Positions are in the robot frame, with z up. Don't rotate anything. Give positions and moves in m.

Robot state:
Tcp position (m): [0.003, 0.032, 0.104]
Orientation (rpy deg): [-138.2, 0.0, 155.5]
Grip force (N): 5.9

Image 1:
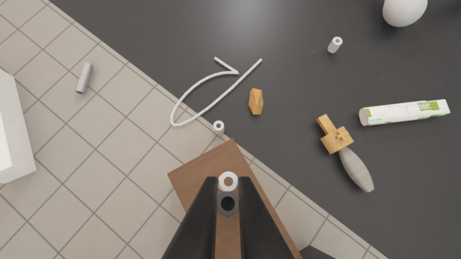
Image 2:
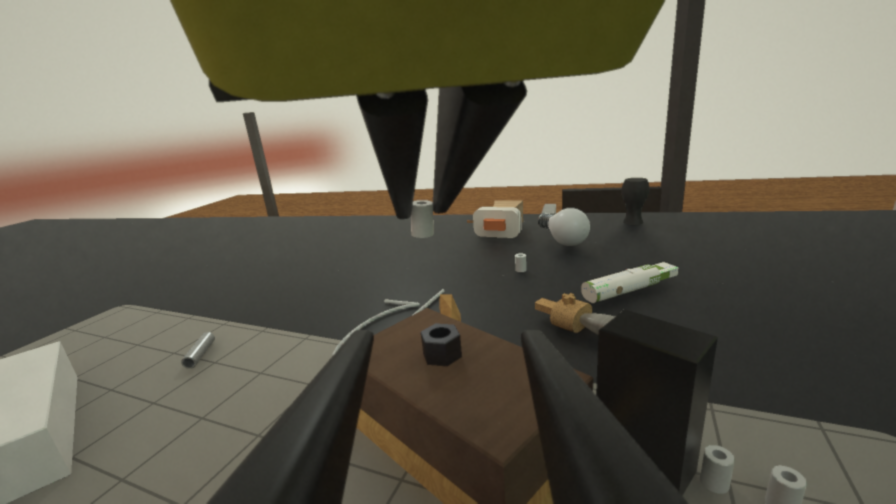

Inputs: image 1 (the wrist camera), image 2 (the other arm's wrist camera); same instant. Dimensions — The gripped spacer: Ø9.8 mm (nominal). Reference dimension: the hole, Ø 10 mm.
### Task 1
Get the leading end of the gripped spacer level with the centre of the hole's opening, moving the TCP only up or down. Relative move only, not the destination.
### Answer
[0.000, 0.000, -0.044]
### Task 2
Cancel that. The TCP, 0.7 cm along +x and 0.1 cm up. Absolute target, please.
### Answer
[0.010, 0.032, 0.105]
